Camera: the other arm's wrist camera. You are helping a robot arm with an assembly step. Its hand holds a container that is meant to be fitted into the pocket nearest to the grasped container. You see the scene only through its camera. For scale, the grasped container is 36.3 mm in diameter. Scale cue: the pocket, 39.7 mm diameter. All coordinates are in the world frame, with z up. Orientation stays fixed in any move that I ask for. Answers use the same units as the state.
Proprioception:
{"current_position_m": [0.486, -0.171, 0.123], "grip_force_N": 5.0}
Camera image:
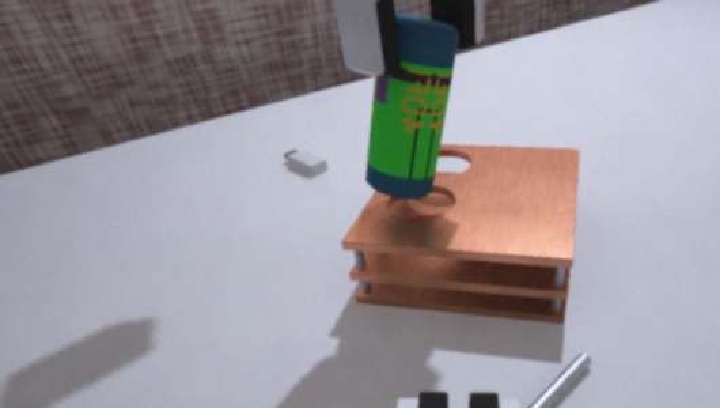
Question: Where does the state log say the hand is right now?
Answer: [0.486, -0.171, 0.123]
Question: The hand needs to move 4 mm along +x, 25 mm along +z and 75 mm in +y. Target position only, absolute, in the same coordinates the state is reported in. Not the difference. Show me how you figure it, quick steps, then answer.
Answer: Now at [0.486, -0.171, 0.123]
Move by [0.004, 0.075, 0.025]
x: 0.486 + 0.004 = 0.490
y: -0.171 + 0.075 = -0.096
z: 0.123 + 0.025 = 0.148
Final answer: [0.490, -0.096, 0.148]
